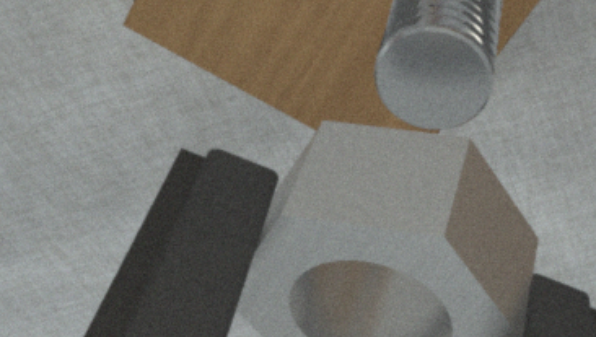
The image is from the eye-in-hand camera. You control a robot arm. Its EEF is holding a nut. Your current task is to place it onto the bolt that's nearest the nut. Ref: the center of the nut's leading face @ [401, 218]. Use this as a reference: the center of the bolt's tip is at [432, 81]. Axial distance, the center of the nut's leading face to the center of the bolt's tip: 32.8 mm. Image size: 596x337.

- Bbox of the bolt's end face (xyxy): [377, 31, 489, 128]
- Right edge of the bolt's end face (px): [488, 93]
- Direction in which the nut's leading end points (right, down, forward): [0.17, -0.64, 0.75]
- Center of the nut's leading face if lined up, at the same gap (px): [407, 208]
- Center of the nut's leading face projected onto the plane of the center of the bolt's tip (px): [428, 91]
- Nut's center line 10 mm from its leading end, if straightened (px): [391, 268]
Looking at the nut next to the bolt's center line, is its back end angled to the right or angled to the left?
Left
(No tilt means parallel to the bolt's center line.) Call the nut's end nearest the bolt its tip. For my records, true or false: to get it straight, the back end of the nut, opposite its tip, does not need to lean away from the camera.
True
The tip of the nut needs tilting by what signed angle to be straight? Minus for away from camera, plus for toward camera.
-8°
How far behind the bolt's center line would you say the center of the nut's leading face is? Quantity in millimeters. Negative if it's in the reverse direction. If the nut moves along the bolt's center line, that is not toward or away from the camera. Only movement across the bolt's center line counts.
2
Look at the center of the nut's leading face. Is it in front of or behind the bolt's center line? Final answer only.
Behind
